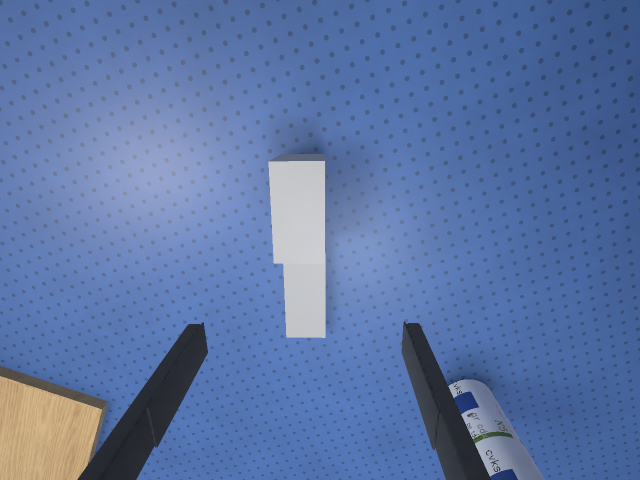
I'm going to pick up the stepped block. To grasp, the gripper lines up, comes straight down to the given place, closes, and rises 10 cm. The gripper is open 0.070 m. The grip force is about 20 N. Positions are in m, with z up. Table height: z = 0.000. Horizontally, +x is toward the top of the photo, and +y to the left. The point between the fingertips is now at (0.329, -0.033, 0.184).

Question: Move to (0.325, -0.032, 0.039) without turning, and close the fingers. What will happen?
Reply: It's held firmly, and lifts cleanly.
